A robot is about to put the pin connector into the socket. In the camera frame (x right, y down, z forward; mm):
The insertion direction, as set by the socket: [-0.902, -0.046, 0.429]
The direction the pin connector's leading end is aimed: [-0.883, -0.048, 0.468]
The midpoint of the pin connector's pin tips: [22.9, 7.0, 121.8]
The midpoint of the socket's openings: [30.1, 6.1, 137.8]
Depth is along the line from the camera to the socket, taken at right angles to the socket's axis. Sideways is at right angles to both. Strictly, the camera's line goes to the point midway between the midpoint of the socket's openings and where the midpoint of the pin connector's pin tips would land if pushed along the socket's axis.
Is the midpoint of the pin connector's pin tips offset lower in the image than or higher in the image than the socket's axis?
lower

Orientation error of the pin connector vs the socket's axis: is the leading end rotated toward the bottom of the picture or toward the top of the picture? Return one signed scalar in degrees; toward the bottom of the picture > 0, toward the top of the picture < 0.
-0.3

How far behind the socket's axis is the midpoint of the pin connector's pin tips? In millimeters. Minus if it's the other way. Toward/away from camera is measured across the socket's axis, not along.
-17.4

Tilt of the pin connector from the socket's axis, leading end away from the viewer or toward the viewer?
away
